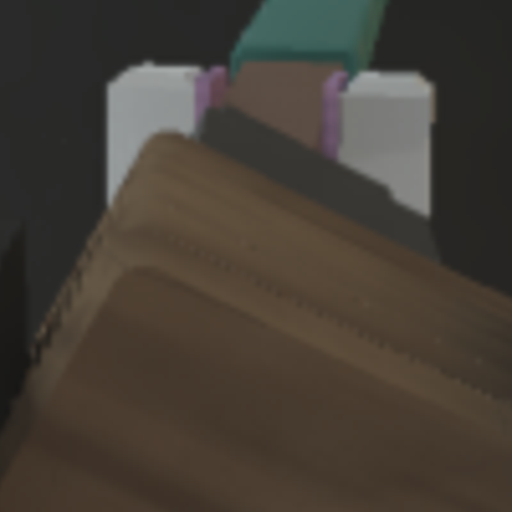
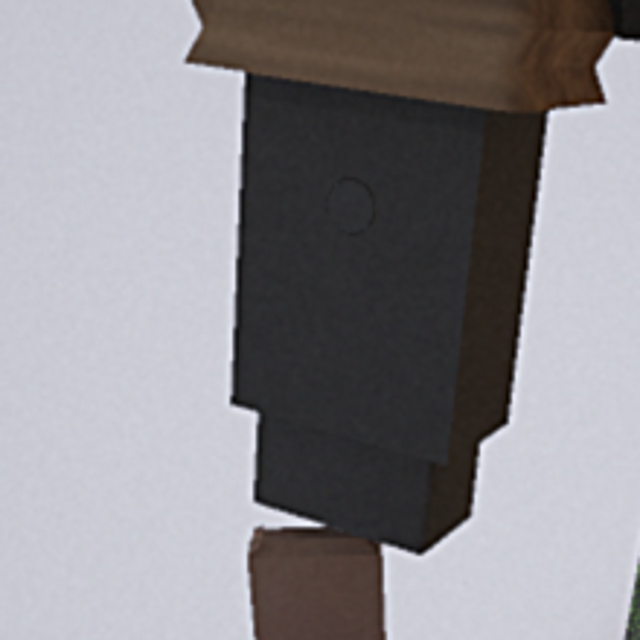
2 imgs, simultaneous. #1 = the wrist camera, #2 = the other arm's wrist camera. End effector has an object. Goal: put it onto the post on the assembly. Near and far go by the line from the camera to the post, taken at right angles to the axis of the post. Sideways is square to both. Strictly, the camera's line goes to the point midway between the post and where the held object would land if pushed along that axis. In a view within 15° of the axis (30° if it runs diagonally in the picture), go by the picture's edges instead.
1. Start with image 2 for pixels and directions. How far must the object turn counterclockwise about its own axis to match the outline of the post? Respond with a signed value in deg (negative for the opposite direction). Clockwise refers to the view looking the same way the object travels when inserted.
+28

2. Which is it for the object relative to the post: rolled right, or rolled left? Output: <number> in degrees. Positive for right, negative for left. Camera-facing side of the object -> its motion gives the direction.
-28

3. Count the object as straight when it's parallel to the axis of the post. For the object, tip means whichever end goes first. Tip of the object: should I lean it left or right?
Right.

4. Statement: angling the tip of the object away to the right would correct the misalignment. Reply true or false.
true

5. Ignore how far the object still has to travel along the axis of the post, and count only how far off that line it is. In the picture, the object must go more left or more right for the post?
More left

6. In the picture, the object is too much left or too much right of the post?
Too much right

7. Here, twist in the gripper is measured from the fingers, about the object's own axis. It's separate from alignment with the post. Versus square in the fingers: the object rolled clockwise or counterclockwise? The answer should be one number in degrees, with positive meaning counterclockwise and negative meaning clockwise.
-28

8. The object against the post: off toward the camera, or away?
away

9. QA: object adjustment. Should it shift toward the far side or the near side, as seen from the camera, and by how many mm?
Near side, 1.1 mm

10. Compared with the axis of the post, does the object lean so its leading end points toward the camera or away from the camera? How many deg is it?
Toward, 2 degrees

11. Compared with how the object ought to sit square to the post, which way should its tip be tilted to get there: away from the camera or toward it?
Away from the camera
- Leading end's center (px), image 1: (282, 193)
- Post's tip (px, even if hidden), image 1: (237, 202)
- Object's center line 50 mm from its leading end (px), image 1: (281, 429)
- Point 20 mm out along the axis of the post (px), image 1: (199, 284)
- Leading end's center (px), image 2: (362, 510)
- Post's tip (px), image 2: (315, 532)
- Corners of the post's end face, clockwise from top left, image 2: (253, 522), (379, 519), (378, 542), (247, 545)
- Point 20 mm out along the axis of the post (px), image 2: (300, 311)
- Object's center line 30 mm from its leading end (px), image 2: (392, 163)
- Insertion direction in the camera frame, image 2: [0.02, 0.92, 0.40]
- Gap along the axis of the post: 1.2 mm
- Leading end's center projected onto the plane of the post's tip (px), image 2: (363, 523)
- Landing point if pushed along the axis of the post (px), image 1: (284, 189)
